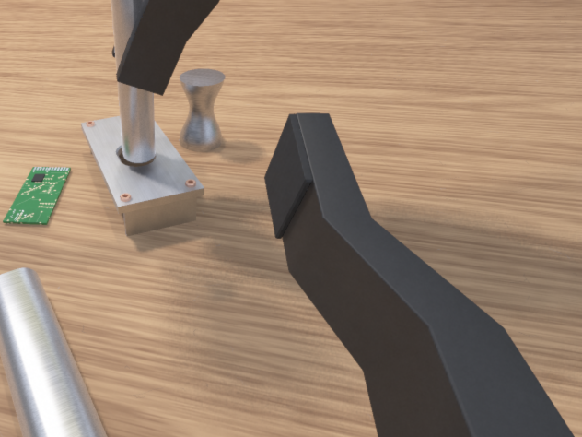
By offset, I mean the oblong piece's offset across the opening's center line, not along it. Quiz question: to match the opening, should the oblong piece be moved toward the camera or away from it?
Away from it
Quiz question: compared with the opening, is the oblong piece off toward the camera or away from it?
Toward it
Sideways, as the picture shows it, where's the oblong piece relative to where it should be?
Too far right
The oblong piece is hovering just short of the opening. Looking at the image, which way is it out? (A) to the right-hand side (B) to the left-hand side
A
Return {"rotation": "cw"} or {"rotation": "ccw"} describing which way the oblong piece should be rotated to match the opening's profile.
{"rotation": "ccw"}
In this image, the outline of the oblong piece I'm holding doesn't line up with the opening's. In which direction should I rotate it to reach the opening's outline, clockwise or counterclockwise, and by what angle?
Counterclockwise, 10°.
